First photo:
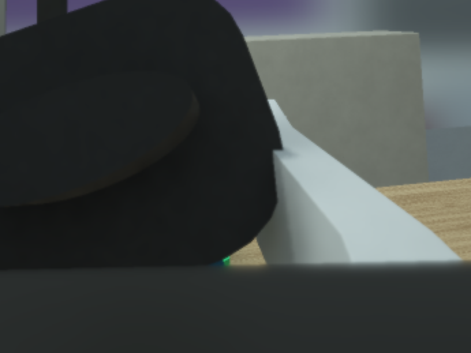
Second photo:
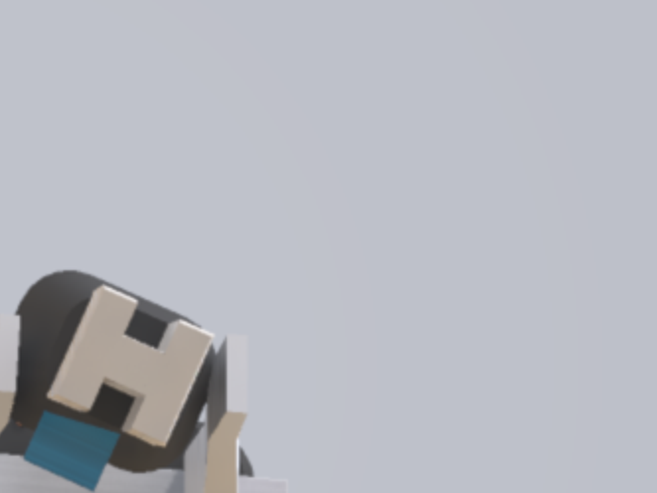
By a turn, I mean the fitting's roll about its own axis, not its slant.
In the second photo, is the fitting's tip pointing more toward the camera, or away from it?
toward

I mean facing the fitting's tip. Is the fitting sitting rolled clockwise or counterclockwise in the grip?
clockwise
